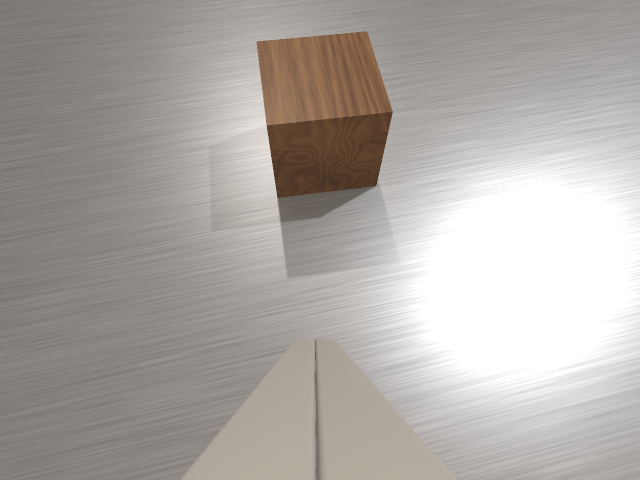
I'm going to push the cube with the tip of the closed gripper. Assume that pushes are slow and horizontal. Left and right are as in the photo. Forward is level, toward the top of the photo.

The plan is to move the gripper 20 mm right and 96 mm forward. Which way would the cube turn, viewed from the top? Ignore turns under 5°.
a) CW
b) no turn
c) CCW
c

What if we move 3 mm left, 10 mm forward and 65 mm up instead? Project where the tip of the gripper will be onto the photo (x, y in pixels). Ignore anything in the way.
[301, 217]

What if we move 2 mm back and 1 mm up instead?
[314, 350]
